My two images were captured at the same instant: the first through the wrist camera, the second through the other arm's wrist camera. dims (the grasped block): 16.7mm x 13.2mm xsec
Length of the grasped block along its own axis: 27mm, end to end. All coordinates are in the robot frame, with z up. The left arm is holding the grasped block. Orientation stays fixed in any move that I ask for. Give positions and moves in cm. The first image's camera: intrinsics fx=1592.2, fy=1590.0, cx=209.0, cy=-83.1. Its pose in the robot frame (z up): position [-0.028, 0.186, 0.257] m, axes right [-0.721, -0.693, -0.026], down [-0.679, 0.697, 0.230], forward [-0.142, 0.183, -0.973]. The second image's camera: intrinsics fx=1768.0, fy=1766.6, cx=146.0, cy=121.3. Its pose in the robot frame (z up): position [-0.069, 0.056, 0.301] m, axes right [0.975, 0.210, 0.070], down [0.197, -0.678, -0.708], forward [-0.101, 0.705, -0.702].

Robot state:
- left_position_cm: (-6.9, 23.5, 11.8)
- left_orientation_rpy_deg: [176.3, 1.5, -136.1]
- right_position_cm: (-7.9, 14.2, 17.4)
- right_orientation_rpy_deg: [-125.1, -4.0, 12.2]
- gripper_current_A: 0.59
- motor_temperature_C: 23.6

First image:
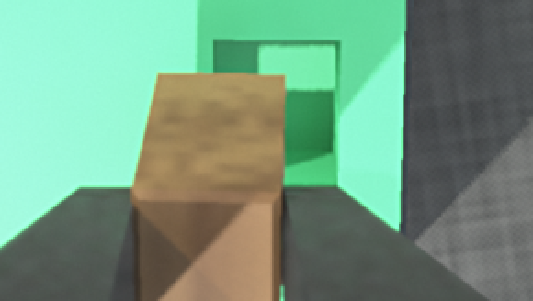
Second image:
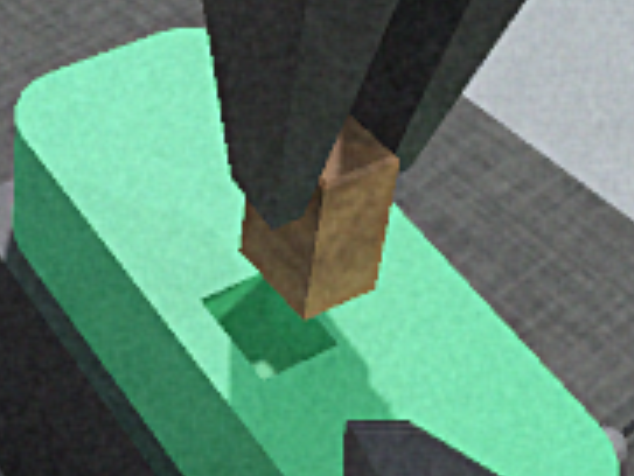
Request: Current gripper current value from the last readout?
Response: 0.59 A

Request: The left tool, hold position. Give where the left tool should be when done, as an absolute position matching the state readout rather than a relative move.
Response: (-6.9, 23.5, 11.8)

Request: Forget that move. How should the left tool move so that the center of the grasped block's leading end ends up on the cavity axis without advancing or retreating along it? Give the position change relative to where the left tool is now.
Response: (-0.4, -0.4, 0.0)
